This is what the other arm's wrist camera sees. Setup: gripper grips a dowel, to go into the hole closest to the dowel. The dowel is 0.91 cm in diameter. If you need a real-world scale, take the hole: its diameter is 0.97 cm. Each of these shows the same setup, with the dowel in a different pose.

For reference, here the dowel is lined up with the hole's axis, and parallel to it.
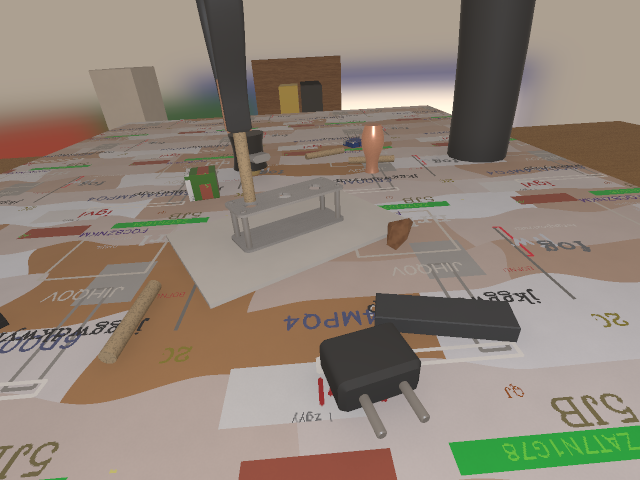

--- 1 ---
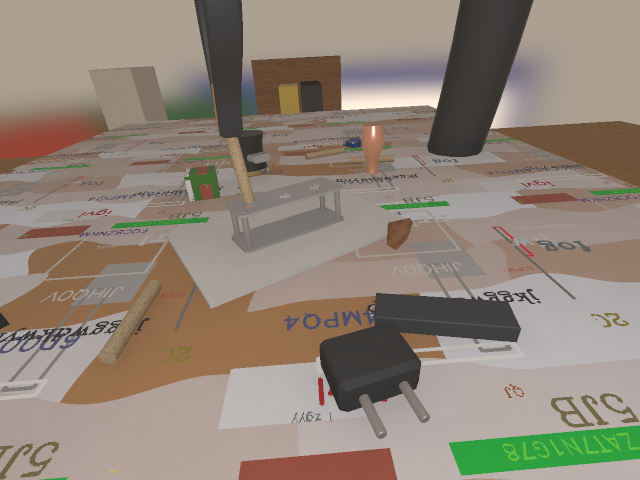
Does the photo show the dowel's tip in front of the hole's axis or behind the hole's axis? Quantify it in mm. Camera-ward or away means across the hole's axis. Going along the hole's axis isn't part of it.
behind, 2 mm
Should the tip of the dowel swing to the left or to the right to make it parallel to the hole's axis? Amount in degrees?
left, 6°
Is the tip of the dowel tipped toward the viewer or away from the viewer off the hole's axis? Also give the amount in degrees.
toward, 17°
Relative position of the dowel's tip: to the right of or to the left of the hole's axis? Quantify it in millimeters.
left, 1 mm
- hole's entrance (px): [250, 204]
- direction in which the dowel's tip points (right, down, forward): [0.22, 0.94, 0.25]

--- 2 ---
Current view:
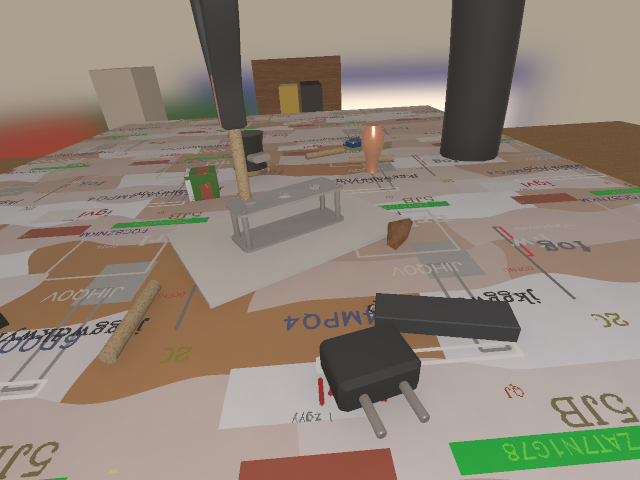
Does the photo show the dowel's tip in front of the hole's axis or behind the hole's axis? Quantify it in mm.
0 mm
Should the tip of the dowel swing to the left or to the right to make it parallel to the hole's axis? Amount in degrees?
0°
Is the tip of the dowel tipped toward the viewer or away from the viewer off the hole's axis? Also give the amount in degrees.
0°
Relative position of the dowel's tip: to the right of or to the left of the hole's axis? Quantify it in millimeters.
left, 3 mm
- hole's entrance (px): [250, 204]
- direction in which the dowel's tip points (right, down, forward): [0.05, 0.87, 0.50]

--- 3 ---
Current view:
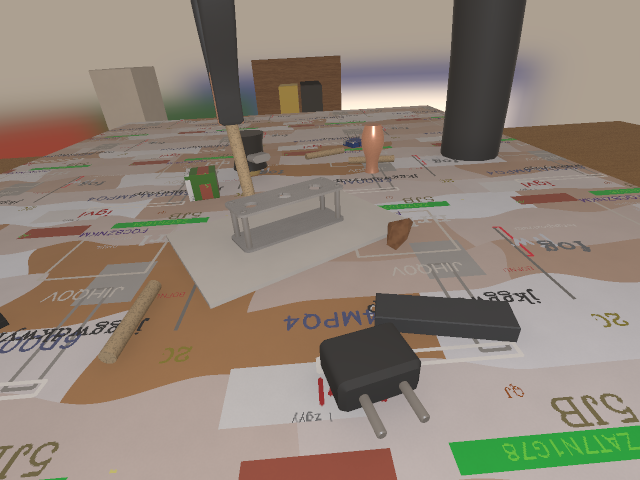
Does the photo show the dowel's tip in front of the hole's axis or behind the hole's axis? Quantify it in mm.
0 mm
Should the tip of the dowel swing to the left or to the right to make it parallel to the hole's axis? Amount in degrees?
left, 5°
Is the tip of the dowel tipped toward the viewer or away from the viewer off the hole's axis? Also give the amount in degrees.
toward, 10°
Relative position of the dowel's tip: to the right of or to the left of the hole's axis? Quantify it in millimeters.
0 mm
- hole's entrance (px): [250, 204]
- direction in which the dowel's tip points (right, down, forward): [0.17, 0.92, 0.36]

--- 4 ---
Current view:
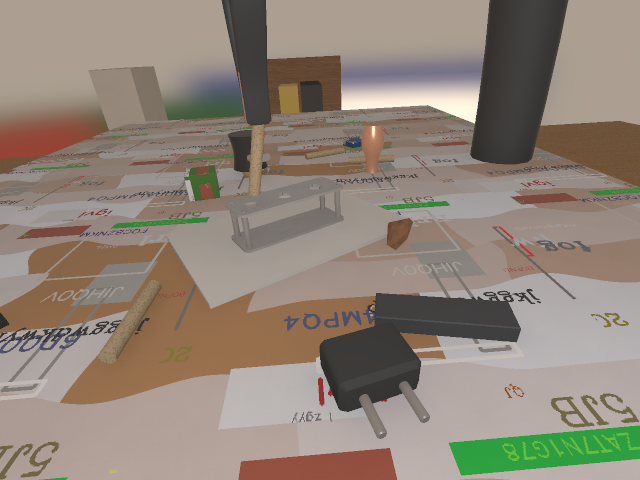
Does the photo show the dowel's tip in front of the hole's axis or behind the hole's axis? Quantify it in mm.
behind, 1 mm
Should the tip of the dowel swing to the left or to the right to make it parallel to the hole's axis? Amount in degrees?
right, 12°
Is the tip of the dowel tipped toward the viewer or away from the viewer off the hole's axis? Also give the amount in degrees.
toward, 1°
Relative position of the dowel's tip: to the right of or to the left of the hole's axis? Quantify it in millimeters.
right, 4 mm
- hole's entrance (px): [250, 204]
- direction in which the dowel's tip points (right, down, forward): [-0.15, 0.89, 0.44]

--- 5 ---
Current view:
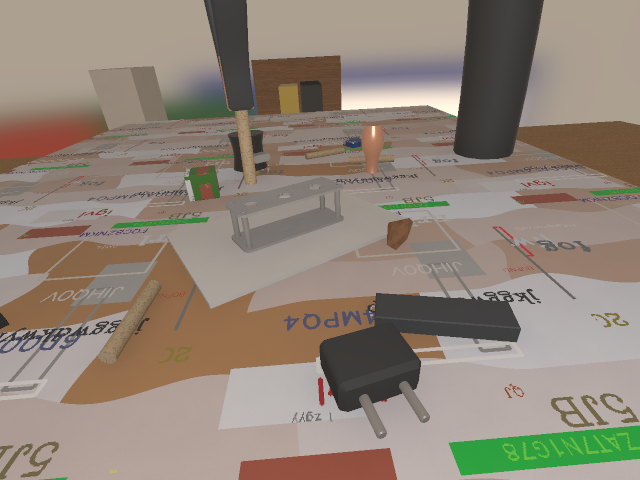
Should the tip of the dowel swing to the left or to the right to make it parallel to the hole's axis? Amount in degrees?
right, 1°
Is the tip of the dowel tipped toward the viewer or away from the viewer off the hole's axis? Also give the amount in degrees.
toward, 5°
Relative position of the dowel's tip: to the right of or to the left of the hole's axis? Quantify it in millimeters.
right, 3 mm
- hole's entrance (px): [250, 204]
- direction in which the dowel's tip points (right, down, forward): [0.05, 0.90, 0.42]

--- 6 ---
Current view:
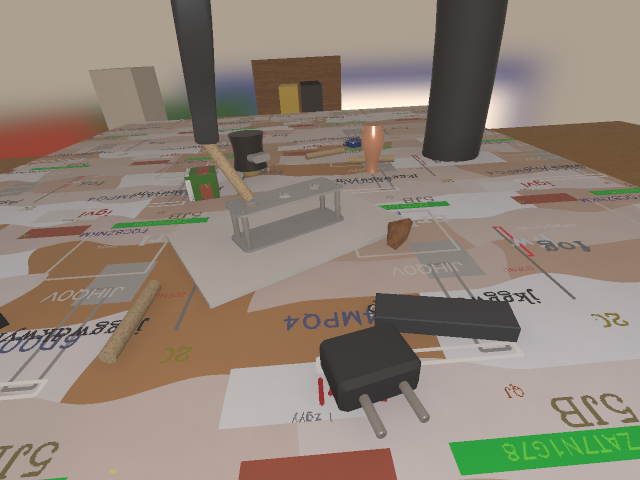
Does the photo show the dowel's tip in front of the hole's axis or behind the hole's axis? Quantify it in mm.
behind, 1 mm
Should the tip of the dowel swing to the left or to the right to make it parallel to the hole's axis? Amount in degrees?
left, 28°
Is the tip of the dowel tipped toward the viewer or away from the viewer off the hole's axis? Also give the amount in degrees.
toward, 20°
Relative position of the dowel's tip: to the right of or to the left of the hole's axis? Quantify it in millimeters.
0 mm
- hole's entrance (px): [250, 204]
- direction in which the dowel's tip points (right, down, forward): [0.56, 0.79, 0.24]

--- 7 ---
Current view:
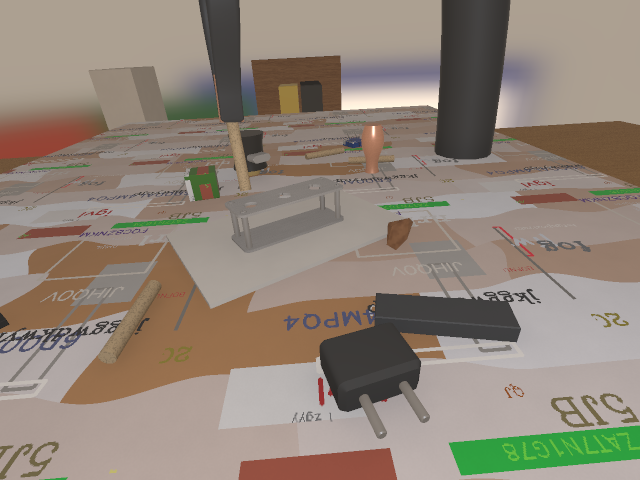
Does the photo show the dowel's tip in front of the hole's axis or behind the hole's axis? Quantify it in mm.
behind, 10 mm
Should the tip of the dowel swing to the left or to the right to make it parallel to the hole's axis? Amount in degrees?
left, 2°
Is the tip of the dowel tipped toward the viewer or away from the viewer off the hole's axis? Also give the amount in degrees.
toward, 19°
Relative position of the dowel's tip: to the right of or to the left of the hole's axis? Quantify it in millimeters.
left, 2 mm
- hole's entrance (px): [250, 204]
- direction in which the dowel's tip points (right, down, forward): [0.16, 0.97, 0.21]
